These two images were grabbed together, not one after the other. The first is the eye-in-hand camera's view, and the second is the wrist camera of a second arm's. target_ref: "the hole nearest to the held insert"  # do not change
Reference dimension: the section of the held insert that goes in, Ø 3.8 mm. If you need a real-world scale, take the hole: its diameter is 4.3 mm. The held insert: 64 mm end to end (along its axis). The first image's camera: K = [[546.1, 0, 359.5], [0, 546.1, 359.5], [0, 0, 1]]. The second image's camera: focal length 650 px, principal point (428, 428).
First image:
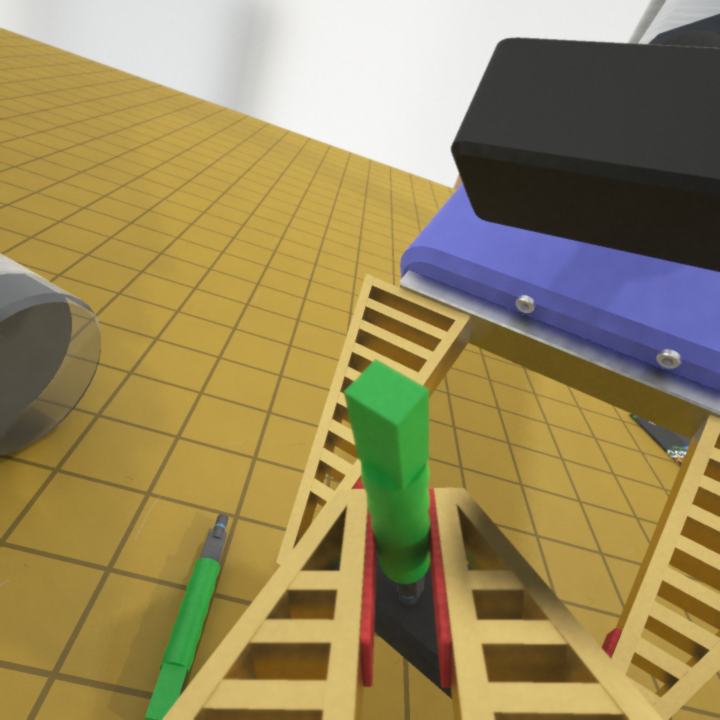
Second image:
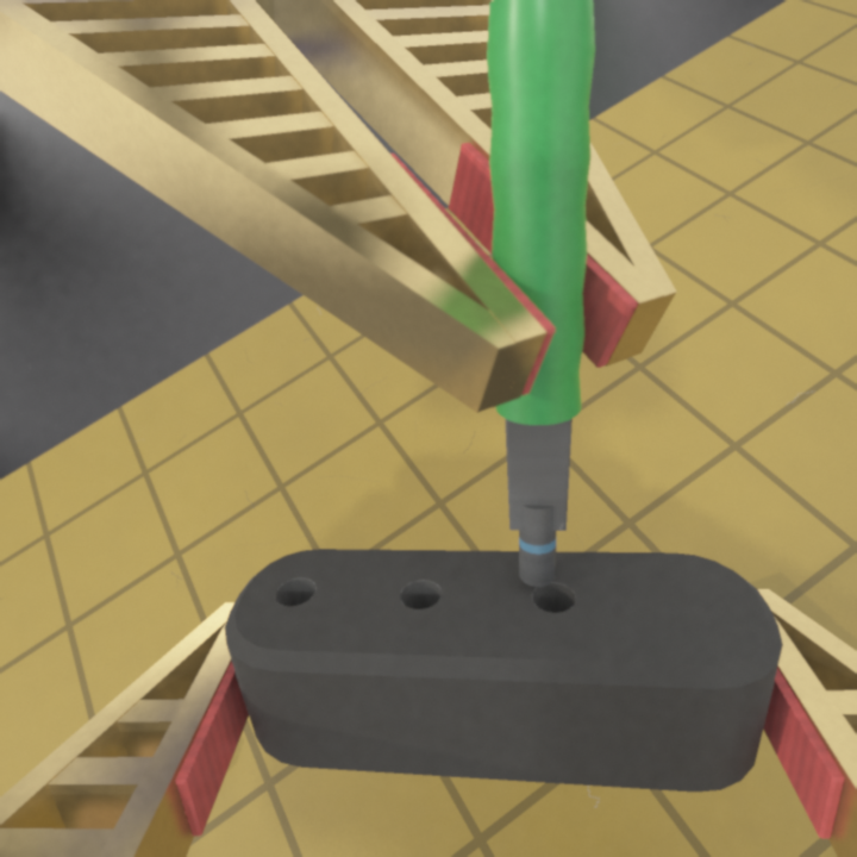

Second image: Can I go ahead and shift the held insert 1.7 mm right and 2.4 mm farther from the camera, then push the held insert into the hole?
Not yet. That move goes the wrong way. Shift the held insert 1.7 mm right and 2.4 mm closer to the camera. Then slide it straight in.
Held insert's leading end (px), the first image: (408, 594)
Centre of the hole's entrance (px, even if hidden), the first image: (409, 579)
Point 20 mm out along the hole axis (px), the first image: (409, 537)
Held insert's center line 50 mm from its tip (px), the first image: (394, 464)
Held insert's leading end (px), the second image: (537, 575)
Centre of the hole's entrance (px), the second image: (553, 597)
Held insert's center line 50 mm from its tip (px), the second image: (540, 23)
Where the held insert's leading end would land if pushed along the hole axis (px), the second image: (537, 580)
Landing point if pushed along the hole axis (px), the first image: (408, 595)
